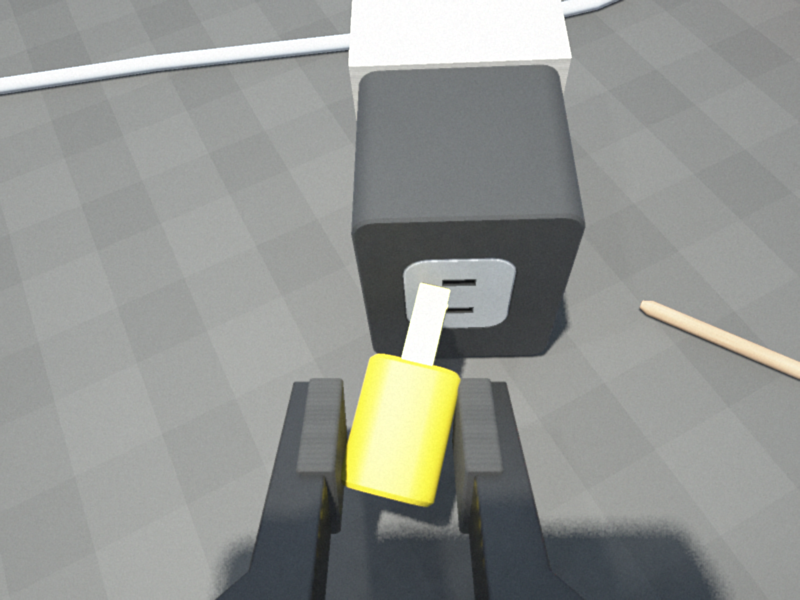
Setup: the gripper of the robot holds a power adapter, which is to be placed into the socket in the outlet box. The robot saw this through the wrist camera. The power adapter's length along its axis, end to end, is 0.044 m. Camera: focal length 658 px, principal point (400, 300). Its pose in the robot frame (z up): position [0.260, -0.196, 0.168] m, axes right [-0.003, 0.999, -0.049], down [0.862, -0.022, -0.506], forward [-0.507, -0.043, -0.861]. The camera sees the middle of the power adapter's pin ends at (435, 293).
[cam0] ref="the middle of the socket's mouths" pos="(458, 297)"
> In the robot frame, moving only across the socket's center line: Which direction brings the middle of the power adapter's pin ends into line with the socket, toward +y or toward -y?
+y

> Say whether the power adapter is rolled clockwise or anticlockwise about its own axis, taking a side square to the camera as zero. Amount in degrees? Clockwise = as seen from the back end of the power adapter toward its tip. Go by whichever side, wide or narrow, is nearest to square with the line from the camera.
3° anticlockwise

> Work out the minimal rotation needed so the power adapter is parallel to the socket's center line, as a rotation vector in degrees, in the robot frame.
[0, -15, 15]

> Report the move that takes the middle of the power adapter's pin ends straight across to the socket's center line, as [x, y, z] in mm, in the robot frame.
[0.0, 5.5, -8.7]

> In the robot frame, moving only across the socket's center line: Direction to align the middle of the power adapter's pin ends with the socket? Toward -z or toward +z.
-z

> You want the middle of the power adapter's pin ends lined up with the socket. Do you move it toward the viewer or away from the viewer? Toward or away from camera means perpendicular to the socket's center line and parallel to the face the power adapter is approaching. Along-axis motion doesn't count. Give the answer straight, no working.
Away

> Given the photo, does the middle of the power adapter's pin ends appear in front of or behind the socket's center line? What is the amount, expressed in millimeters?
9 mm in front

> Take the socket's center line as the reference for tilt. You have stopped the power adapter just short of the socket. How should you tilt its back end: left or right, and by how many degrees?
Right, 15°

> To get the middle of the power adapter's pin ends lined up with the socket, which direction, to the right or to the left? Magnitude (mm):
5 mm right

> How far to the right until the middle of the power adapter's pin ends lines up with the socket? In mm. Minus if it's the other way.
5

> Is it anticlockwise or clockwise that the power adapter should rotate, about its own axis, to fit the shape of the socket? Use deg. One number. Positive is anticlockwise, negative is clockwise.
3

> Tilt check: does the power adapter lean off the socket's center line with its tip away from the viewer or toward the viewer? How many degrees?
15° toward

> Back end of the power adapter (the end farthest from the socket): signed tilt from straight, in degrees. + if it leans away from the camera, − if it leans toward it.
15°
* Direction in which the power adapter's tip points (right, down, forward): [0.24, -0.94, 0.23]
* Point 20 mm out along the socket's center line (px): (462, 375)
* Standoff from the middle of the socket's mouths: 4 mm
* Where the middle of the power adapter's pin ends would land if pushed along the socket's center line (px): (434, 277)
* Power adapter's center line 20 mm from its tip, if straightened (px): (437, 377)
